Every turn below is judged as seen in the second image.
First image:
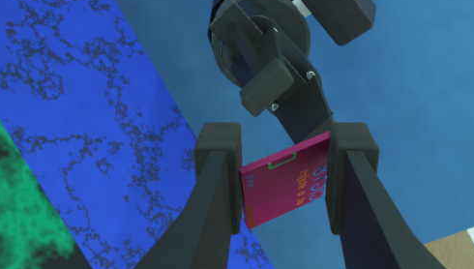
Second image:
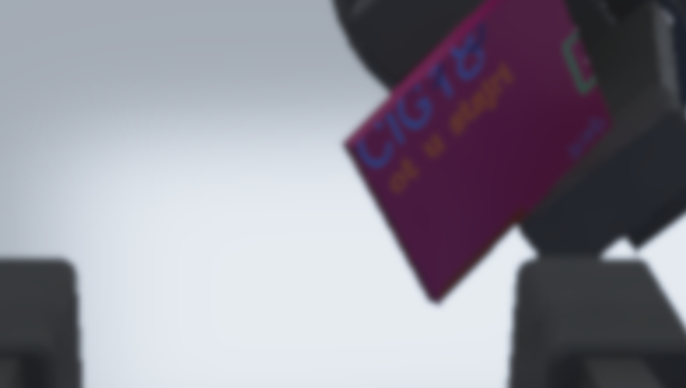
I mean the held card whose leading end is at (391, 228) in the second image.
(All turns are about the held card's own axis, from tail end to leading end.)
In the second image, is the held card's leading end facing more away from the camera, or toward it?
toward
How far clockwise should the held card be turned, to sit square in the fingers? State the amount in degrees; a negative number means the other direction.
-26
